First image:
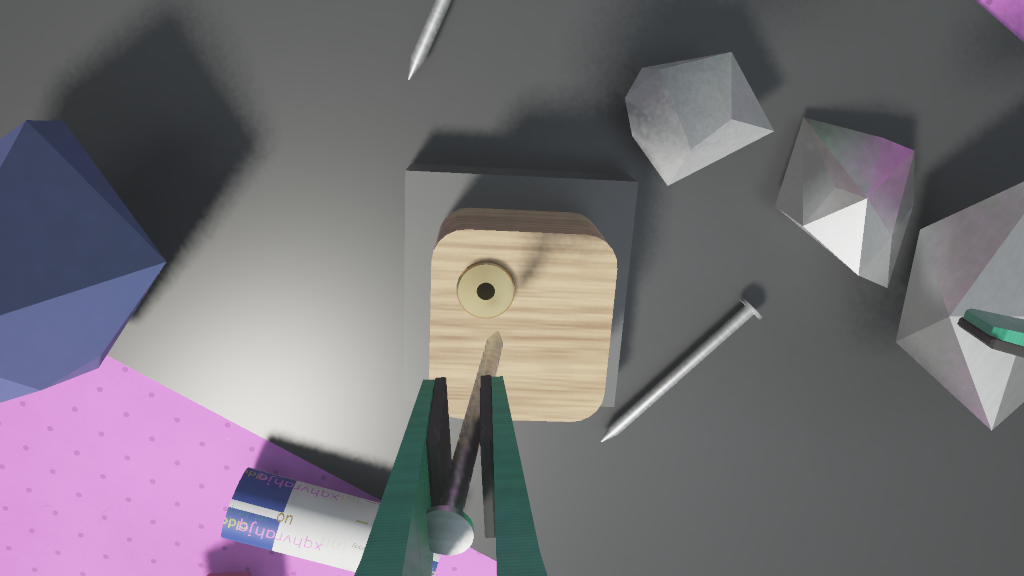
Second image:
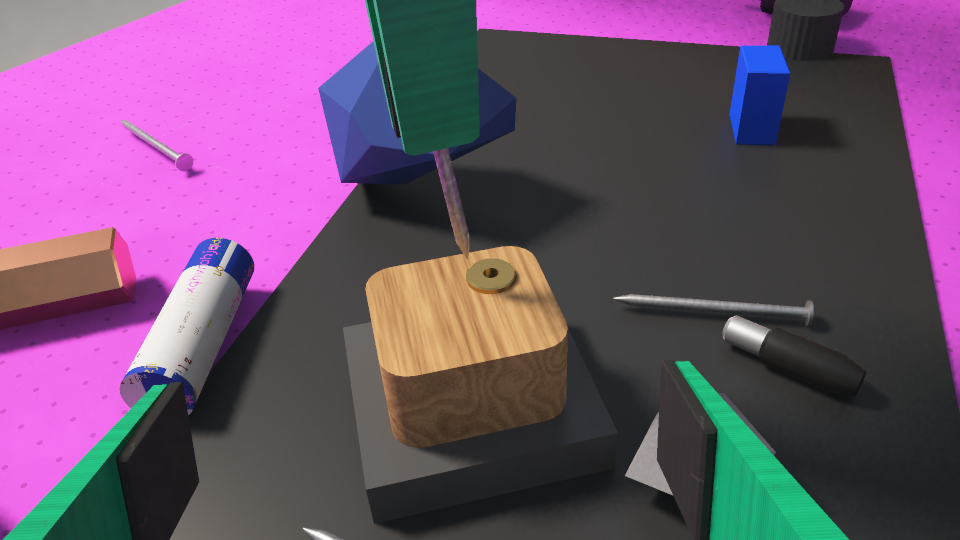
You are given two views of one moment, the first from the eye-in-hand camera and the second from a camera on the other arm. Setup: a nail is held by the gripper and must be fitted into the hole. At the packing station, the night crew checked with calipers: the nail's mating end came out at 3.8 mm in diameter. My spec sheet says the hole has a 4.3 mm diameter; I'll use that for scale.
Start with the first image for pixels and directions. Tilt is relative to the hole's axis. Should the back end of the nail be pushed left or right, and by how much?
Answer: Right, 8.2°
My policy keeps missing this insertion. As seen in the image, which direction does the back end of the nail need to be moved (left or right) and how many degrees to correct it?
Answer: Right, 8.2 degrees
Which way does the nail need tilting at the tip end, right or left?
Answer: Left
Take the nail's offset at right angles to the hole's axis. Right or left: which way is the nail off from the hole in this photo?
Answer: It's off to the right.
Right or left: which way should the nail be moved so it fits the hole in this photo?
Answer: left
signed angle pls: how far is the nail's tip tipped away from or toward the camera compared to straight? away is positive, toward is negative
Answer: -6.2°
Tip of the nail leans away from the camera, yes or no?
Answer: No
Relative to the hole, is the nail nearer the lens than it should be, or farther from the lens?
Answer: Farther
